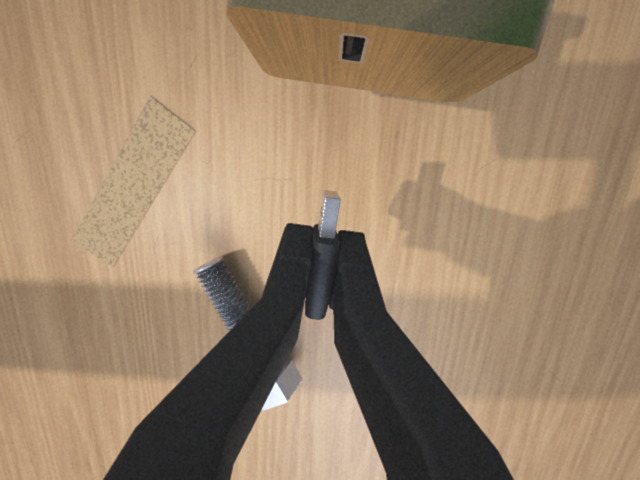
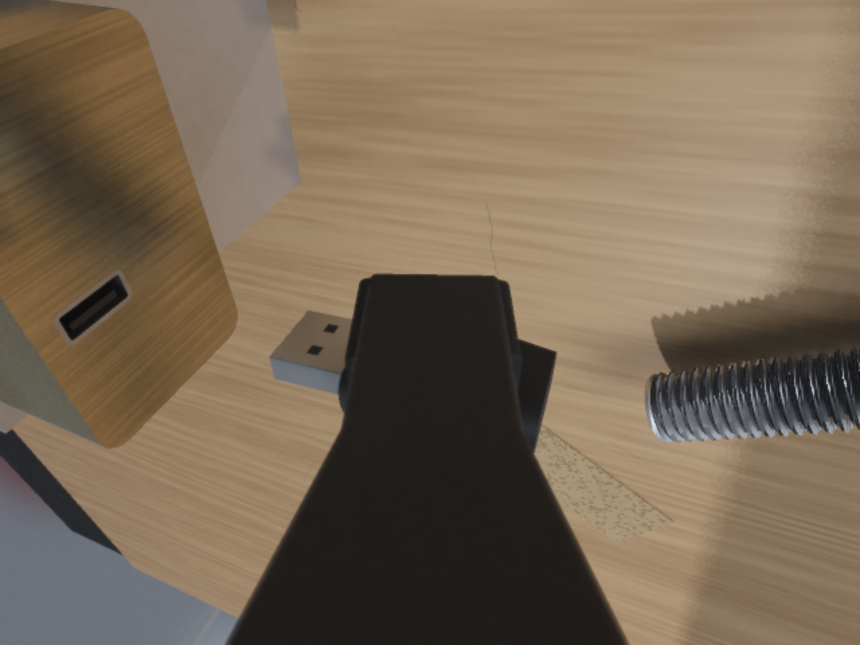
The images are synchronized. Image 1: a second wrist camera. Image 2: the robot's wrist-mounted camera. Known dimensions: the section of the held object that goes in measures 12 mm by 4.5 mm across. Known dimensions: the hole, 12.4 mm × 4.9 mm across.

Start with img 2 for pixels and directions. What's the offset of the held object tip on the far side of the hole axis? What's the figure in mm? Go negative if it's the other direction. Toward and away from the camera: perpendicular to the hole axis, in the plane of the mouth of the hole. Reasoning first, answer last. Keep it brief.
Img 2: leading end at [290, 343], hole at [95, 306]
Img 1: leading end at [331, 193], hole at [352, 49]
Let g be the gap along the axis, d the offset away from img 2's camera, and s the offset downward in img 2
s ≈ -4.2 mm
In img 2 it looks 26.1 mm out along the axis: 0.68 g + 0.73 d + 0.02 s = 26.1
In img 1 it looks 0.2 mm across the axis (right is positive): -0.81 d - 0.59 s = 0.2
Solving: g = 35.5 mm, d = 2.8 mm
So: +2.8
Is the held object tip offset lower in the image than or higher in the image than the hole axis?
higher
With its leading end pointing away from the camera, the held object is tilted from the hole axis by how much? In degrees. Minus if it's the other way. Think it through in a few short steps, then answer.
If it were straight, the held object would be seen about 59° from end-on
It's seen about 63° from end-on
Its rear end leans 63 - 59 = 4° further from the camera, so its leading end points nearer to the camera
So: -4
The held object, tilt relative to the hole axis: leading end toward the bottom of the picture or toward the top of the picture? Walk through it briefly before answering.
Leading end at [290, 343]
30 mm back along its center line: [482, 386]
If it were straight, that would be at [476, 402]
The difference has a component of 18.2 px toward the top of the picture
At about 7.3 px/mm, that's 18.2 / 7.3 = 2.5 mm
Its rear end leans asin(2.5 / 30) = 5° that way, so its leading end points toward the bottom of the picture
So: down
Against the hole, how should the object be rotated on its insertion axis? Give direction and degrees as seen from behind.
Anticlockwise 5°
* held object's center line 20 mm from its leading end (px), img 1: [322, 255]
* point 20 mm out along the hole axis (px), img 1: [339, 136]
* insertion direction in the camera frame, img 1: [0.14, -0.96, -0.25]
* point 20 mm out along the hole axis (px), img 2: [190, 338]
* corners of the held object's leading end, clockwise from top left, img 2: [307, 309], [311, 331], [273, 379], [267, 356]
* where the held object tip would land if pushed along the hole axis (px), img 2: [117, 287]
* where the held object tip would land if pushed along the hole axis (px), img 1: [352, 58]
